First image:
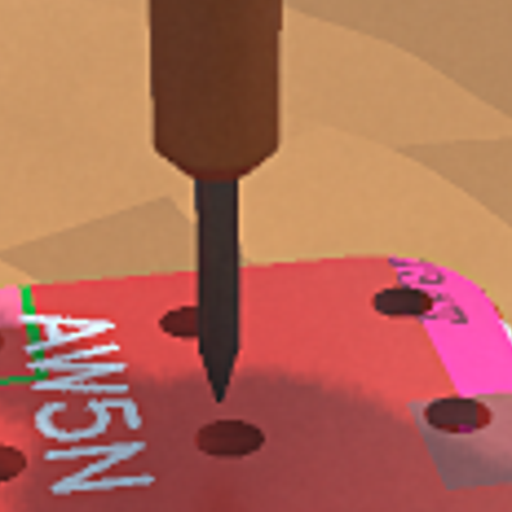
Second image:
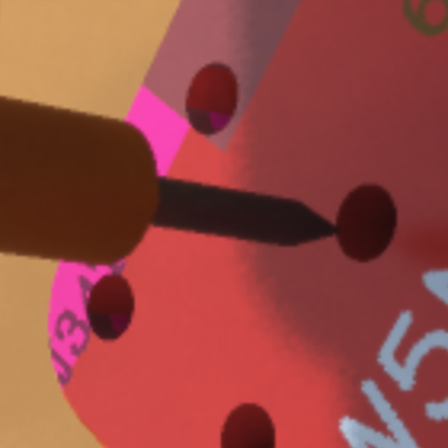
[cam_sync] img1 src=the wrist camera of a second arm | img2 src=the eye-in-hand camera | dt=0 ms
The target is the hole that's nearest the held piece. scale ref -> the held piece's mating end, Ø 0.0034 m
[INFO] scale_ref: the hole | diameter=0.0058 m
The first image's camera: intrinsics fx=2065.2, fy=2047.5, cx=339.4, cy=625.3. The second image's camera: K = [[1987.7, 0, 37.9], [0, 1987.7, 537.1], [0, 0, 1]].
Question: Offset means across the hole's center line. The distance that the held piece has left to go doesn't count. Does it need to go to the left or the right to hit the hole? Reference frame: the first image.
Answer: right
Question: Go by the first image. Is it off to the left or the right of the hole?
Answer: left
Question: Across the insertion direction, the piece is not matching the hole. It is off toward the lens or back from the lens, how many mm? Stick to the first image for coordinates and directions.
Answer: Back from the lens, 0.6 mm.
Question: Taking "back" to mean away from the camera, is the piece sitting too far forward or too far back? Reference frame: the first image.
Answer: too far back
